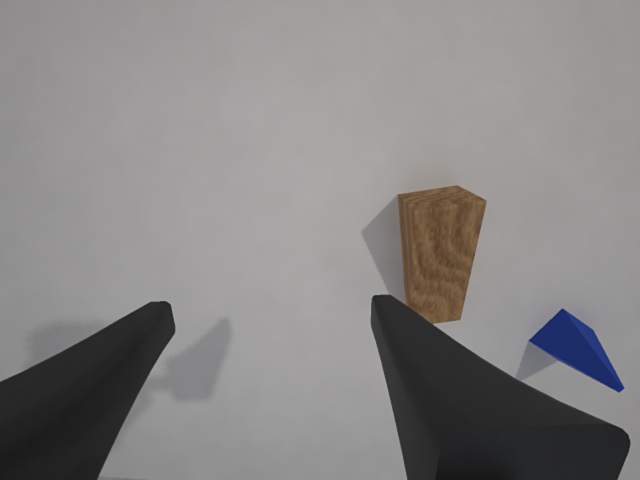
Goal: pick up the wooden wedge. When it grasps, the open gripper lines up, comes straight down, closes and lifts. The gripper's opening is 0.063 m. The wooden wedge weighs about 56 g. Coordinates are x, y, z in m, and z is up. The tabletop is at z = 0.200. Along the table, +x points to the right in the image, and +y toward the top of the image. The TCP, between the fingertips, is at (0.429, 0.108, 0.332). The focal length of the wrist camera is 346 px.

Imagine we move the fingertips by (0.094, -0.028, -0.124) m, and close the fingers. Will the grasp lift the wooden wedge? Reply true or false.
true

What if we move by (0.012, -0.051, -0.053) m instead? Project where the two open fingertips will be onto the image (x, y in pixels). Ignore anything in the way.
(249, 344) and (372, 340)

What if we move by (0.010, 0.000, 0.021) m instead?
(182, 360) and (420, 353)

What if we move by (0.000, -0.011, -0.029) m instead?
(204, 300) and (358, 295)

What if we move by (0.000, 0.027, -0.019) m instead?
(182, 219) and (366, 214)
